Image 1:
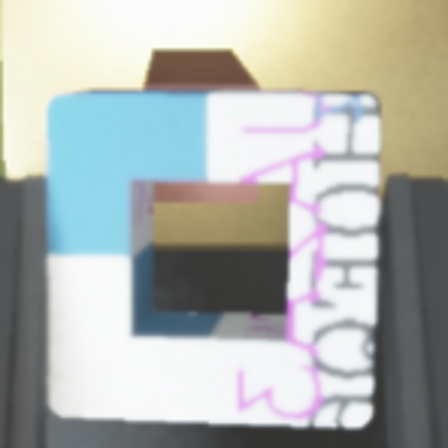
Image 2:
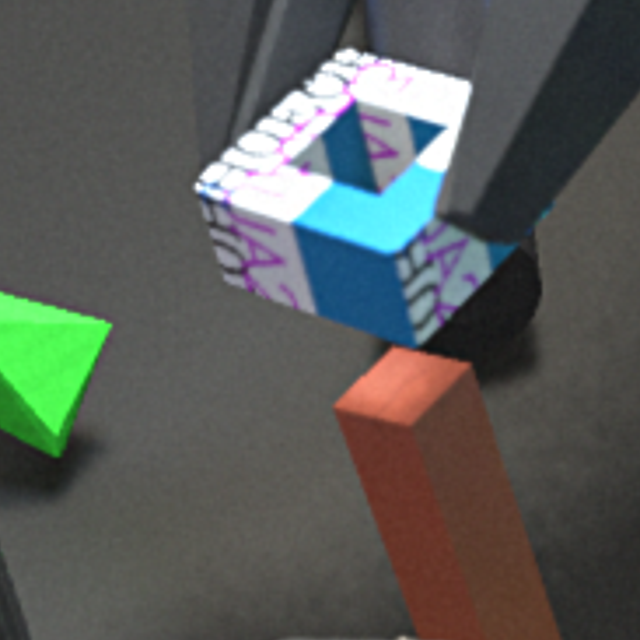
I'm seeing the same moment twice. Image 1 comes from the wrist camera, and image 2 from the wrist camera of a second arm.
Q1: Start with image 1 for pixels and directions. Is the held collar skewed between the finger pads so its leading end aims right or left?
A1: right

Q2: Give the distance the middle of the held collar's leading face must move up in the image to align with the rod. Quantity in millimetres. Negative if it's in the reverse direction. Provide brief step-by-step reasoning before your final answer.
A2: Leading end at (226, 240), rod at (200, 144)
Gap along the axis ≈ 10.4 mm
Pushed straight on, it lands at (221, 217)
Its miss has a component of 72.9 px down in the image
Scale that way ≈ 13.51 px/mm
Offset = 72.9 / 13.51 = 5.4 mm
Answer: 5.4

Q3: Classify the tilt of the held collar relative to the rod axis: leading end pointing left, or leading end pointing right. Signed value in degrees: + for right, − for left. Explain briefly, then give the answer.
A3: Leading end at (226, 240)
10 mm back along its center line: (208, 261)
If it were straight, that would be at (232, 267)
The difference has a component of 23.1 px left
At about 16.24 px/mm, that's 23.1 / 16.24 = 1.4 mm
Its rear end leans asin(1.4 / 10) = 8° that way, so its leading end points right
Answer: 8

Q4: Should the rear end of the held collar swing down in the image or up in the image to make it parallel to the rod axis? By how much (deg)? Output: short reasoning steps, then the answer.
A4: Leading end at (226, 240)
10 mm back along its center line: (208, 261)
If it were straight, that would be at (232, 267)
The difference has a component of 6.1 px up in the image
At about 15.99 px/mm, that's 6.1 / 15.99 = 0.4 mm
Its rear end leans asin(0.4 / 10) = 2° that way, so its leading end points down in the image
Answer: down, 2 degrees
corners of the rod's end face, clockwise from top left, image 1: (142, 85), (259, 85), (258, 202), (142, 202)
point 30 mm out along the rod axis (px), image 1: (210, 203)
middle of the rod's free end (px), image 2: (402, 385)
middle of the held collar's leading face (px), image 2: (391, 243)
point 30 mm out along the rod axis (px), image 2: (291, 69)
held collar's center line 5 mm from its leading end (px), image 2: (379, 195)
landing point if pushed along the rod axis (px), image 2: (425, 344)
